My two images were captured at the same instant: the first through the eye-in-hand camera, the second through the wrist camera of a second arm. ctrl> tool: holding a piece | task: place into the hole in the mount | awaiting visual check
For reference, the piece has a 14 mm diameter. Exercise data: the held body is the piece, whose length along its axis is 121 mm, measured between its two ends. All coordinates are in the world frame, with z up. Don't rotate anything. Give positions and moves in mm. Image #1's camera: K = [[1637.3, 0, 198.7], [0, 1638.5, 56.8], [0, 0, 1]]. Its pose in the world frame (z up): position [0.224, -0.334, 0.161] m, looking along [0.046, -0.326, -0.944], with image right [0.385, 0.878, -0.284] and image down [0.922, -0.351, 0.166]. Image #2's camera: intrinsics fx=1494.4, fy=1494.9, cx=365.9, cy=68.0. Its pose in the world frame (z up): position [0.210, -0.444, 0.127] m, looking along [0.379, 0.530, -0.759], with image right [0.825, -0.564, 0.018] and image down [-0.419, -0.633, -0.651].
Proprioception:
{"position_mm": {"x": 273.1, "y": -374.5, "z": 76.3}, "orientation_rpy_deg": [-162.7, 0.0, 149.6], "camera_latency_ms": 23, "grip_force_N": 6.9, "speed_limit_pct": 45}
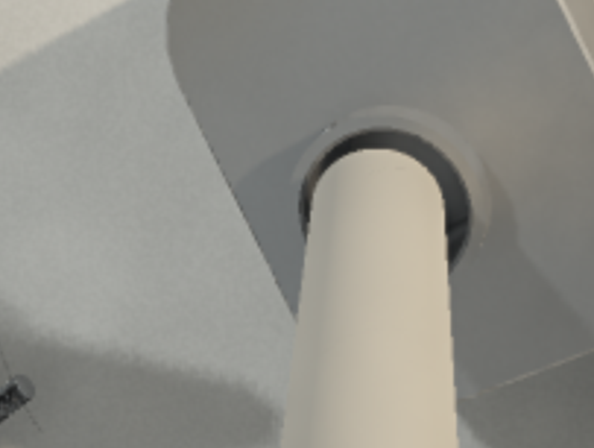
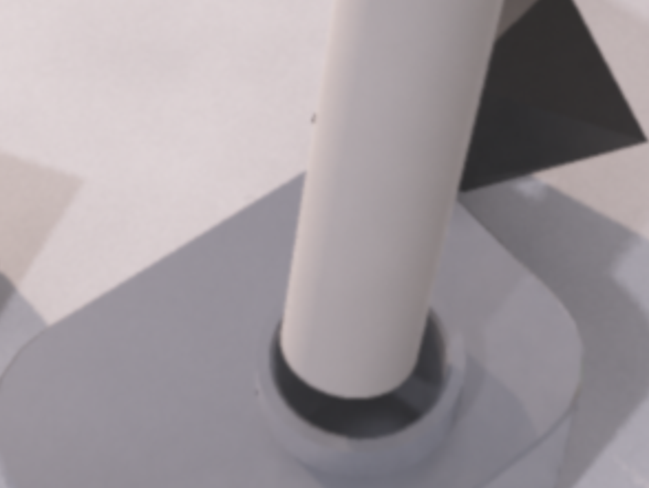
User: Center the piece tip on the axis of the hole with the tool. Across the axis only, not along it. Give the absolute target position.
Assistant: {"x": 274.3, "y": -374.8, "z": 76.3}

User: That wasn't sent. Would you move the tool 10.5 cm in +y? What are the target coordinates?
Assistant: {"x": 273.1, "y": -269.5, "z": 76.3}
